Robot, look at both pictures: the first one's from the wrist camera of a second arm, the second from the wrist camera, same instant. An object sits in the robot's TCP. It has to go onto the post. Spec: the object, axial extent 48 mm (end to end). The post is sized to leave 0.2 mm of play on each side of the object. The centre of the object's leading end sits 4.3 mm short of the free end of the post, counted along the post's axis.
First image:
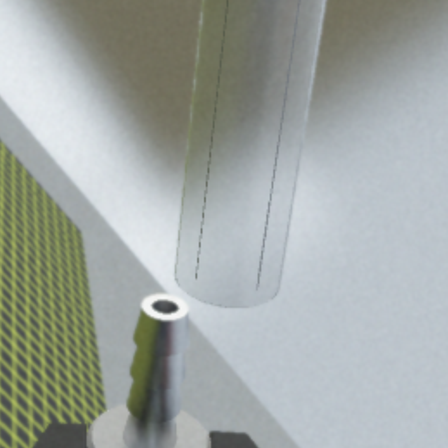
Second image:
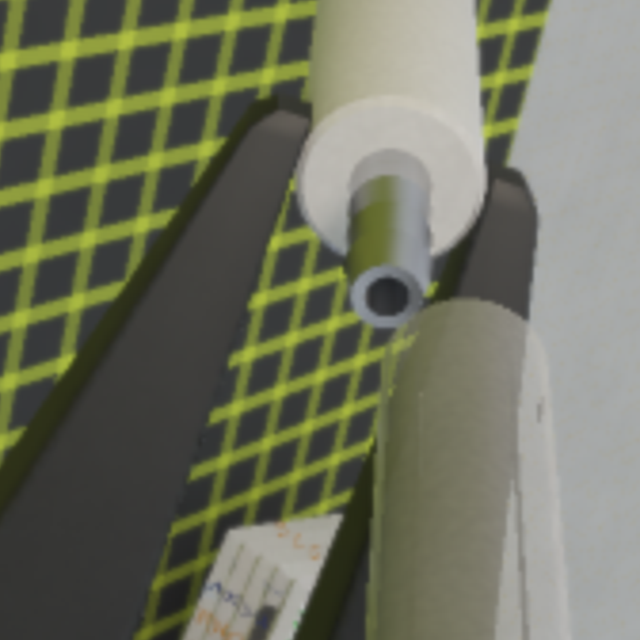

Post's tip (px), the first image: (165, 306)
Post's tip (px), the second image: (387, 297)
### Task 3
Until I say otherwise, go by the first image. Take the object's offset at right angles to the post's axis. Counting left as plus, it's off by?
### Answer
-5.9 mm
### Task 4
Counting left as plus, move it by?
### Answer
5.9 mm
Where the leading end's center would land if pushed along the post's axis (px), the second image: (463, 338)
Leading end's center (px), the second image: (464, 370)
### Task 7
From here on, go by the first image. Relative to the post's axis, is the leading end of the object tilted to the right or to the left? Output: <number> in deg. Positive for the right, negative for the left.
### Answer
0.8
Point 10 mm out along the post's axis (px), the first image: (175, 220)
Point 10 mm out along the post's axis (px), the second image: (384, 374)
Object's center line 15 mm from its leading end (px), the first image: (244, 143)
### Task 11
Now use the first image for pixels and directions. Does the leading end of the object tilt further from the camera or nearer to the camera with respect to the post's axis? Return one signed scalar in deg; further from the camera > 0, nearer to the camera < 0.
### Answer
-0.2
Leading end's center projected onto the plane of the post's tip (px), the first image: (221, 317)
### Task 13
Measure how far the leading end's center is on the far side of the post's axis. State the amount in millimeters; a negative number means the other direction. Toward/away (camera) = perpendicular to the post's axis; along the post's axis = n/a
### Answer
-0.5
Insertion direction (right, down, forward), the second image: [-0.07, -0.41, 0.91]
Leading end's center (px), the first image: (226, 281)
